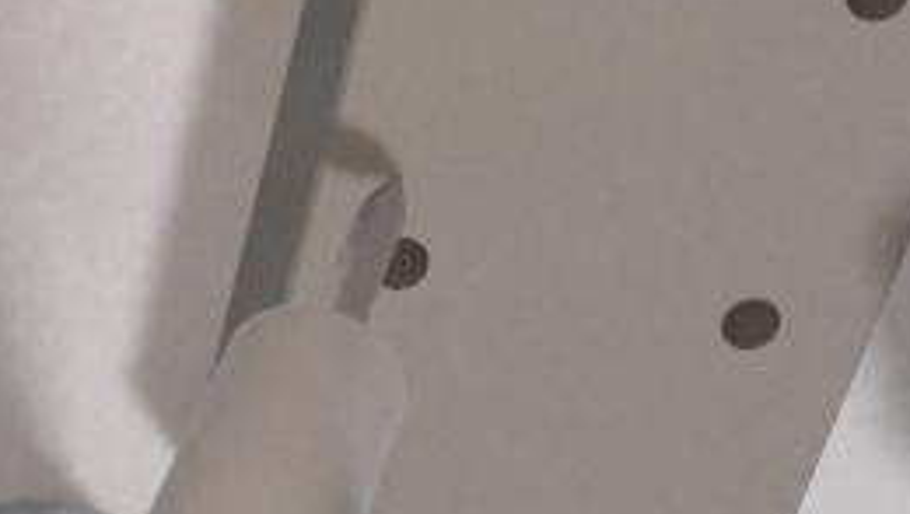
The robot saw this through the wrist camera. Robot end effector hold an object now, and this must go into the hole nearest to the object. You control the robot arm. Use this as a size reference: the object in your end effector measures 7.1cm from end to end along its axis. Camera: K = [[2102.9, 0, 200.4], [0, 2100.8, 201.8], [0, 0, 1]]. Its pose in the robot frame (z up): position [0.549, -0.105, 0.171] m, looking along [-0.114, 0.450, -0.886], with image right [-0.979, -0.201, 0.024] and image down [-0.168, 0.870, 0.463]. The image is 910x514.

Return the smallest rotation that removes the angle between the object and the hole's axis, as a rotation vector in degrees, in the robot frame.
[12, -17, 0]
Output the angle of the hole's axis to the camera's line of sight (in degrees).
30.0°
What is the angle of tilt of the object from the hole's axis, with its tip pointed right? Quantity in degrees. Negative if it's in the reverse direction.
20.2
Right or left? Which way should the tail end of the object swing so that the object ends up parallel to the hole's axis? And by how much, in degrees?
right, 20.2°
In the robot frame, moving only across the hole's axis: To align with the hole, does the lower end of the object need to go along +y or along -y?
+y
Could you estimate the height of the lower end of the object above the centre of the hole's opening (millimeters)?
0 mm
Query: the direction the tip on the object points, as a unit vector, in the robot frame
[-0.29, -0.20, -0.94]
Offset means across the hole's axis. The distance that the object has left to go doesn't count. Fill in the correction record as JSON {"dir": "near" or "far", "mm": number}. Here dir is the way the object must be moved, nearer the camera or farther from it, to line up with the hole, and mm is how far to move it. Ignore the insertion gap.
{"dir": "far", "mm": 8}
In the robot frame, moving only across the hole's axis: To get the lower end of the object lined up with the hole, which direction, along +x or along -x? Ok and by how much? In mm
-x, 2 mm
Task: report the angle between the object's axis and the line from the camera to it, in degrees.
36.4°
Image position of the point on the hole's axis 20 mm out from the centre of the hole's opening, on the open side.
(429, 402)
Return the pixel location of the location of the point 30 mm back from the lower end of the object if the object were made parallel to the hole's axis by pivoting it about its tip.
(449, 385)
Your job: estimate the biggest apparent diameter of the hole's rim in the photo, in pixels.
61 px
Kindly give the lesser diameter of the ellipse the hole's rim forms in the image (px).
52 px
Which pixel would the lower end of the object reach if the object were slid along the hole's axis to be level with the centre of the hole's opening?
(398, 173)
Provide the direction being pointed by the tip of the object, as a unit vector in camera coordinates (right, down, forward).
[0.30, -0.56, 0.77]
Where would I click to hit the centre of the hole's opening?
(398, 263)
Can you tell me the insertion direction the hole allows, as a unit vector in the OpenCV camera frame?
[-0.02, -0.46, 0.89]
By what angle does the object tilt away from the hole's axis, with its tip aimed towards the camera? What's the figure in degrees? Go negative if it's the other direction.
3.5
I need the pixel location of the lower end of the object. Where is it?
(398, 174)
